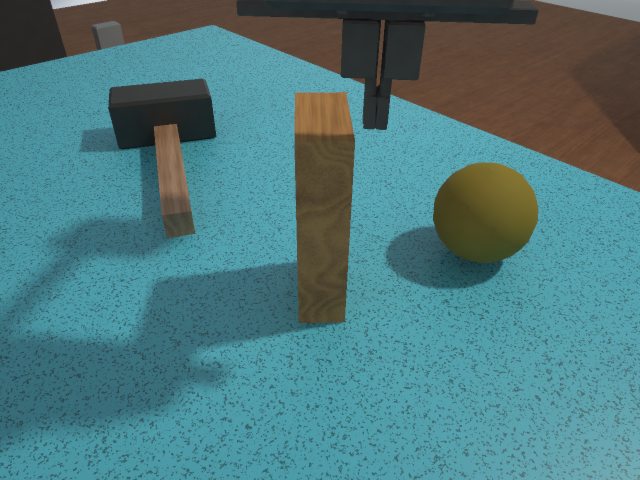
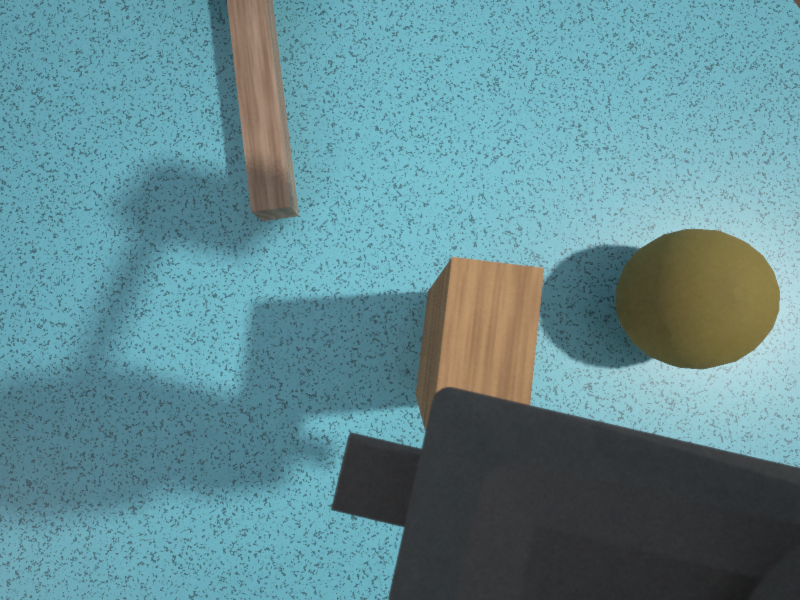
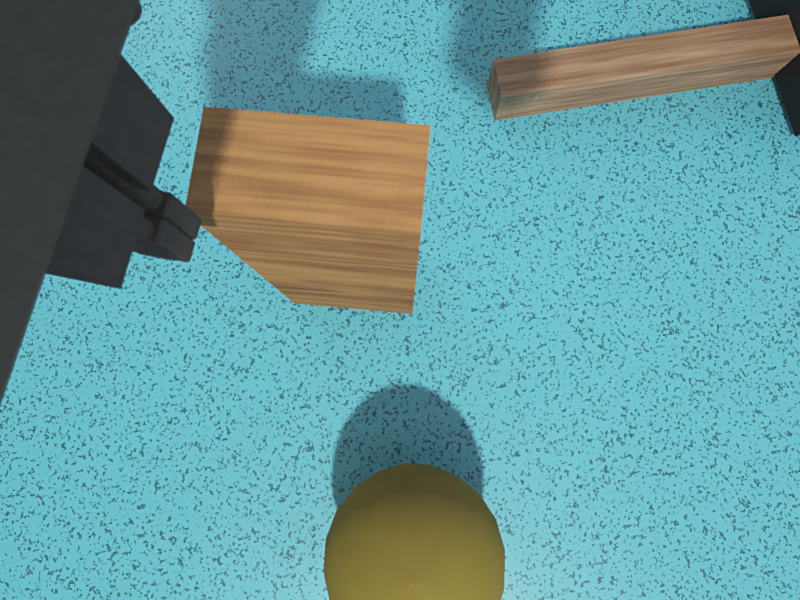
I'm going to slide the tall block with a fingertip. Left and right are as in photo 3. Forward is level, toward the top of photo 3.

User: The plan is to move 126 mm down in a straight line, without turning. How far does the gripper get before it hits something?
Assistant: About 28 mm
